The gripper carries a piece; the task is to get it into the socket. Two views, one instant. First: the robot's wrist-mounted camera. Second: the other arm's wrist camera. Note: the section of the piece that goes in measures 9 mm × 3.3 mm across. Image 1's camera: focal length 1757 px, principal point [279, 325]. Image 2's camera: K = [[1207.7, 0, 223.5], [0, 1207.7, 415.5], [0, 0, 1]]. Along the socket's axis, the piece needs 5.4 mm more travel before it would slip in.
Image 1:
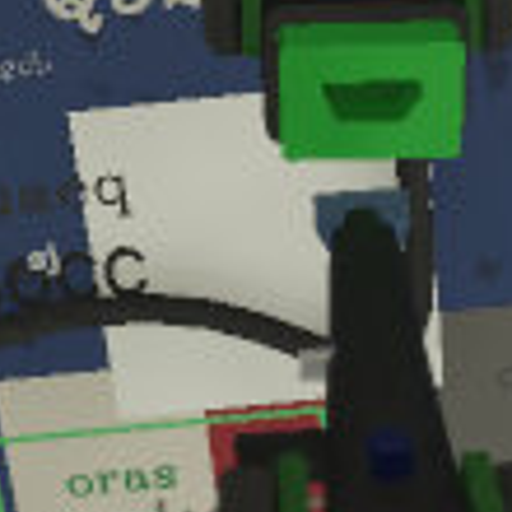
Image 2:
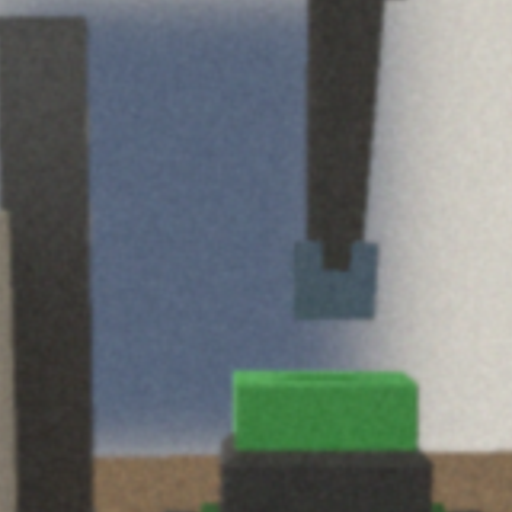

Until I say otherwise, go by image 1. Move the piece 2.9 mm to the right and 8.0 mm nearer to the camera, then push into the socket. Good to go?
No. Swing the piece's rear end 3° further from the camera, pivoting on its tip. Twist it 4° clockwise, as seen from its rear end. Then make that move, and slide it straight in.
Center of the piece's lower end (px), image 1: [359, 205]
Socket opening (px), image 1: [371, 103]
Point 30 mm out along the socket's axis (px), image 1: [399, 237]
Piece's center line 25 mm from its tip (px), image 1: [372, 315]
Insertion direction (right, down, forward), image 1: [-0.03, -0.48, 0.88]
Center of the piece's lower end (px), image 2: [331, 317]
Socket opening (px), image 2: [323, 378]
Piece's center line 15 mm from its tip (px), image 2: [338, 174]
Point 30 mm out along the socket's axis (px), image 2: [327, 69]
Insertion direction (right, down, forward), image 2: [0.00, 0.99, 0.16]
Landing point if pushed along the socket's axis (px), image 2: [330, 367]
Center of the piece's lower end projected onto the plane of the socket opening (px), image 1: [356, 182]
